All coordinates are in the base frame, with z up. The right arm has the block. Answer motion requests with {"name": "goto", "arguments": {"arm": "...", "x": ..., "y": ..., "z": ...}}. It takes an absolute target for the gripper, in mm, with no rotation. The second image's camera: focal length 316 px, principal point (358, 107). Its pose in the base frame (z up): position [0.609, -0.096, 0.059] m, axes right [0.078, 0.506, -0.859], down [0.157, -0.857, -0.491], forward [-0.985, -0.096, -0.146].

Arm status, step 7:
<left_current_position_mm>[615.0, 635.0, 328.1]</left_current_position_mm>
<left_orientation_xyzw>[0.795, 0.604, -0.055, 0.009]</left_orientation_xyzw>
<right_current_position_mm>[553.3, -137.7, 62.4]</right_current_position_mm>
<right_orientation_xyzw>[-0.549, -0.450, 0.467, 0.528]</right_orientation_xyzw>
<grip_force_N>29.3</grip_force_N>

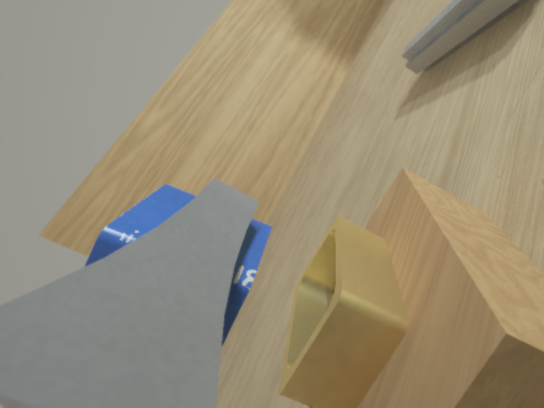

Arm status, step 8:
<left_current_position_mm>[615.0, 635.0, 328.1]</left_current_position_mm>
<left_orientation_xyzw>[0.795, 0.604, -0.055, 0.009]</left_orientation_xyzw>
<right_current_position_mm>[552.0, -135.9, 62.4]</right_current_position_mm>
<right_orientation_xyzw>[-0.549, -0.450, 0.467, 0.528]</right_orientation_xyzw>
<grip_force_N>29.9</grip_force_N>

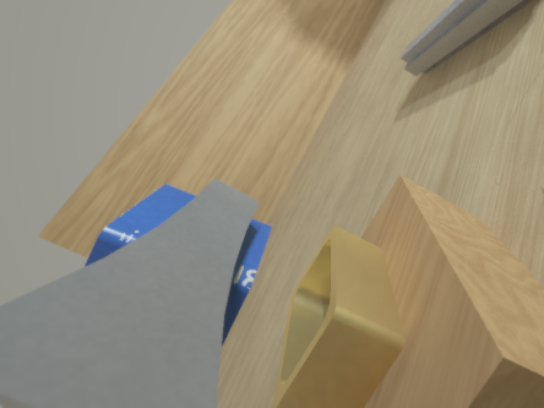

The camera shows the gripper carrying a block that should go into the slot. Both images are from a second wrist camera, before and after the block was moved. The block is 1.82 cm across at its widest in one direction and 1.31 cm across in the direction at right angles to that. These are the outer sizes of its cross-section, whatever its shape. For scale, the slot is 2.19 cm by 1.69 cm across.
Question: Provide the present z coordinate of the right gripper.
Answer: 62.4 mm

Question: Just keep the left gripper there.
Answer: {"name": "goto", "arguments": {"arm": "left", "x": 615.0, "y": 635.0, "z": 328.1}}

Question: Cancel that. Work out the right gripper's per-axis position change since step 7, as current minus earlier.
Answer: [-1.3, 1.8, 0.0]
